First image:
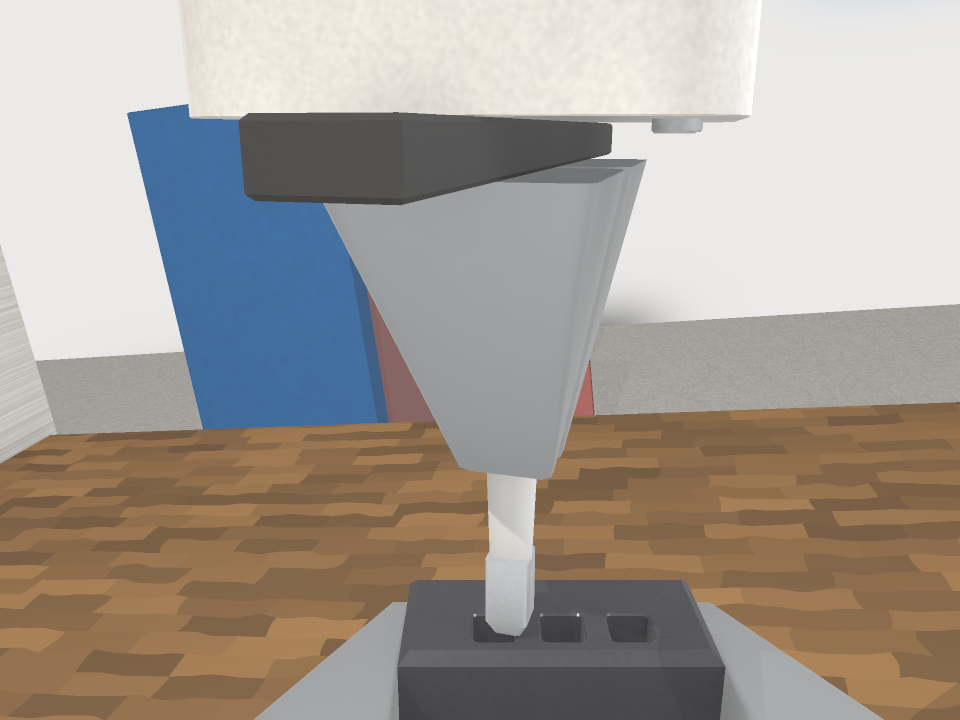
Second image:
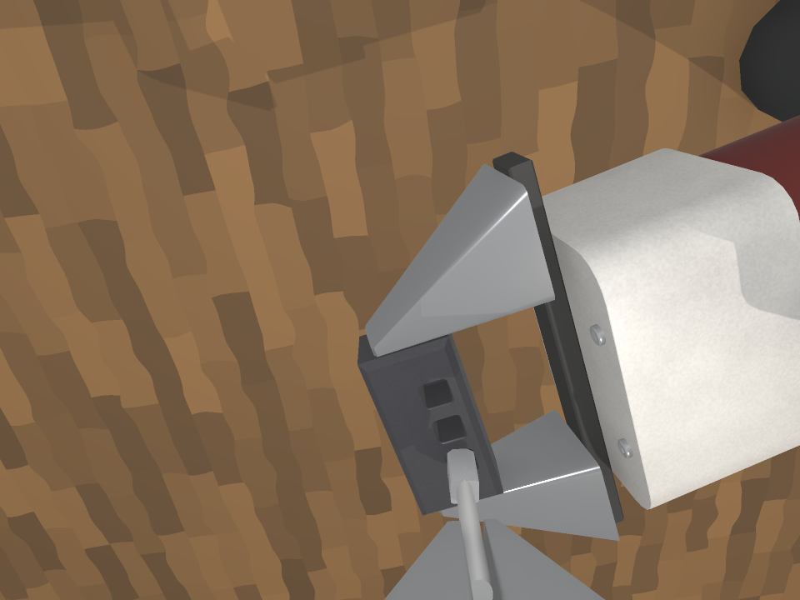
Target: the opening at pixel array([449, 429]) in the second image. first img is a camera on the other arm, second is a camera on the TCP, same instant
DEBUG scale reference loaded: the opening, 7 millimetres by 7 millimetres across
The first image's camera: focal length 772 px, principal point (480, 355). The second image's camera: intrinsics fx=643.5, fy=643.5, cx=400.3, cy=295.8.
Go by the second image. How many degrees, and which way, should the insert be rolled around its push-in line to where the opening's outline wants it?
16° counterclockwise.
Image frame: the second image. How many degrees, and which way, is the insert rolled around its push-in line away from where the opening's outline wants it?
16° clockwise.
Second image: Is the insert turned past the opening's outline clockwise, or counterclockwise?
clockwise
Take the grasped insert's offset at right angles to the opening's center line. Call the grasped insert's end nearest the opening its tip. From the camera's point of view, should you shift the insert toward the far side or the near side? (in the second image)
The near side
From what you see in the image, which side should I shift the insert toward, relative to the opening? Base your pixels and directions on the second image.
The left
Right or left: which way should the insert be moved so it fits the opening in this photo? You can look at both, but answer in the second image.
left
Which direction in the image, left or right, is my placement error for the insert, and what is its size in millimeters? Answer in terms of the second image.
Right, 2 mm
